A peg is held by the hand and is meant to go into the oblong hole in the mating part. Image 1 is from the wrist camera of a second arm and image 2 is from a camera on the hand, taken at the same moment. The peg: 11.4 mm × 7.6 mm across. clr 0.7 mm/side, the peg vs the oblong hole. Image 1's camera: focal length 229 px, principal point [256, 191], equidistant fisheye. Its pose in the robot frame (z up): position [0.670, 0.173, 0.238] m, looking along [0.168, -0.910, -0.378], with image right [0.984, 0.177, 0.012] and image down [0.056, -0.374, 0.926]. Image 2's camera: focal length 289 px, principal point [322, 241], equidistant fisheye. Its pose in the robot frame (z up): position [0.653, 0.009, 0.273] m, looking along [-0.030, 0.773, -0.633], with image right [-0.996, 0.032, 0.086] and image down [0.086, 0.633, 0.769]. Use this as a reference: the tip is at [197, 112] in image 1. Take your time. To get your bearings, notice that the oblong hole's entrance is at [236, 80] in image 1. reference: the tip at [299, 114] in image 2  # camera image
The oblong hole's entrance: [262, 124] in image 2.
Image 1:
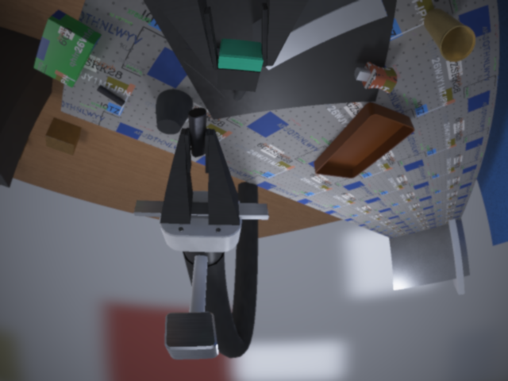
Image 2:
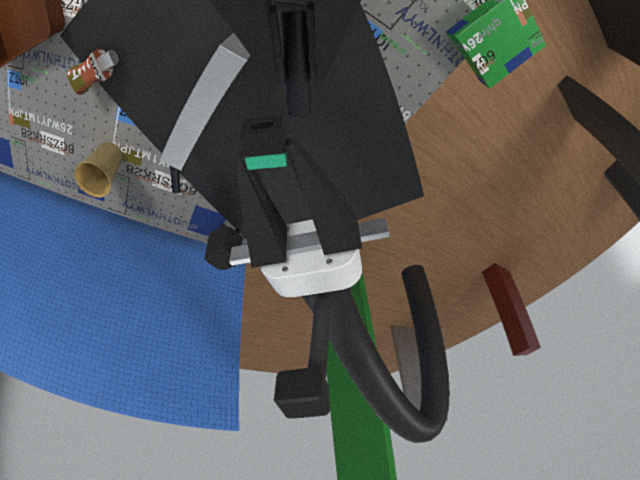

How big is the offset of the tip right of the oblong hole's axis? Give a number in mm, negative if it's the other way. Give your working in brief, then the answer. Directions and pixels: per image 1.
Tip at [197, 112], oblong hole at [236, 80]
Gap along the axis ≈ 12.4 mm
Pushed straight in, it lands at [196, 97]
Its miss has a component of 38.1 px left
Scale that way ≈ 1.74 px/mm
Offset = 38.1 / 1.74 = 21.9 mm
Answer: -21.9

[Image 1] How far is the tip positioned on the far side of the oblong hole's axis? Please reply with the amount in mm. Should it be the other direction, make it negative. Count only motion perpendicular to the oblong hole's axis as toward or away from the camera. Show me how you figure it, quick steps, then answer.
Image 1: tip at [197, 112], oblong hole at [236, 80]
Image 2: tip at [299, 114], oblong hole at [262, 124]
Let g be the gap along the axis, d the offset away from image 1's camera, and s the offset to the right in image 1
s ≈ -21.9 mm
In image 1 it looks 21.6 mm out along the axis: 0.77 g - 0.64 d - 0.06 s = 21.6
In image 2 it looks 1.9 mm out along the axis: 0.9 g + 0.43 d + 0.09 s = 1.9
Solving: g = 12.3 mm, d = -16.8 mm
Answer: -16.8

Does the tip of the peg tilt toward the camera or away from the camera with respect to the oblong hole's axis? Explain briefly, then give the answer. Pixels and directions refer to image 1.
Tip at [197, 112]
30 mm back along its center line: [198, 139]
If it were straight, that would be at [199, 140]
The difference has a component of 1.4 px away from the camera
At about 1.17 px/mm, that's 1.4 / 1.17 = 1.2 mm
Its rear end leans asin(1.2 / 30) = 2° that way, so its tip points toward the camera
Answer: toward

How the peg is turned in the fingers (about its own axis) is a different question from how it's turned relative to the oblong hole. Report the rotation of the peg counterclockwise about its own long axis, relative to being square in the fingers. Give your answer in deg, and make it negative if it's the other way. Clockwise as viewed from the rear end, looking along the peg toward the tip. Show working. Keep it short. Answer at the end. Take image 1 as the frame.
Across its tip, its midline runs from [189, 114] to [205, 110]
Square in the fingers, that would run from [189, 112] to [206, 112]
So it's rolled about 22° clockwise
Answer: -22

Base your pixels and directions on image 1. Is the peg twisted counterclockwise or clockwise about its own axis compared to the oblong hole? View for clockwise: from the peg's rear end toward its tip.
clockwise

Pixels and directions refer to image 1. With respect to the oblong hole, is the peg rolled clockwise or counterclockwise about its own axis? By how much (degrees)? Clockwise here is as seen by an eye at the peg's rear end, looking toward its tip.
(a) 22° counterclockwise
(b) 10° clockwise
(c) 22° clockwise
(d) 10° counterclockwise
c

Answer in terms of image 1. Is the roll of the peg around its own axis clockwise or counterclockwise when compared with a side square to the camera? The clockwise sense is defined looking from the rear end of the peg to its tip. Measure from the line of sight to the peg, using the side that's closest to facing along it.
clockwise

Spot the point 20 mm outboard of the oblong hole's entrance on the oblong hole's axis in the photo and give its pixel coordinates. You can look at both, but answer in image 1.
[233, 102]

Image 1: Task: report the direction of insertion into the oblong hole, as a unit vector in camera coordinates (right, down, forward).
[0.18, -0.38, -0.91]

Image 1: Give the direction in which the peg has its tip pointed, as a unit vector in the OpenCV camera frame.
[0.20, -0.34, -0.92]

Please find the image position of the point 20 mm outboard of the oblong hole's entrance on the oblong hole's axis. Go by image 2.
[256, 91]

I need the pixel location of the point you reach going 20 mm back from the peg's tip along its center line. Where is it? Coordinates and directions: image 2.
[297, 74]

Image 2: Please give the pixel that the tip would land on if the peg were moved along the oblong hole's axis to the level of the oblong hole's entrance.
[301, 136]

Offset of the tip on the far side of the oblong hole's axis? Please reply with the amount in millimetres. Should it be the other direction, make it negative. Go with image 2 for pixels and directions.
-19.6

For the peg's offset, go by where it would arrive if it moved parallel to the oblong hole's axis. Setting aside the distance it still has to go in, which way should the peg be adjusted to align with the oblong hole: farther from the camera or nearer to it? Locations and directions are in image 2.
Farther
